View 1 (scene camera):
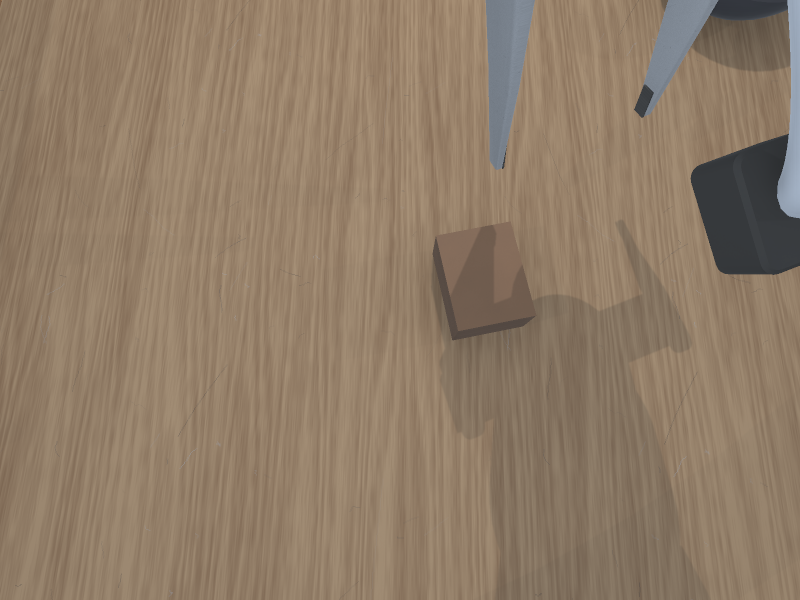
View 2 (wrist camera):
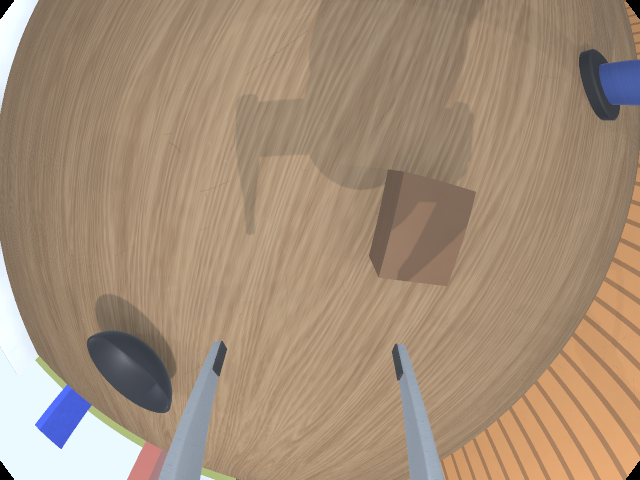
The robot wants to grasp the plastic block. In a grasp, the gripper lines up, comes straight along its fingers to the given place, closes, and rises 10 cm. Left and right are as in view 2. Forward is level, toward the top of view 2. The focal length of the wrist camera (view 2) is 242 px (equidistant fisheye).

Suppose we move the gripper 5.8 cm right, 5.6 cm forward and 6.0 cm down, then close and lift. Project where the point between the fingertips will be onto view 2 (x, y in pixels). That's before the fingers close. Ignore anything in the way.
(398, 219)

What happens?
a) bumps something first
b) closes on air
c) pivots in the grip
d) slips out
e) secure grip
e

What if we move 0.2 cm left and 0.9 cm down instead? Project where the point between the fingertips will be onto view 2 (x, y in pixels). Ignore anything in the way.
(304, 339)
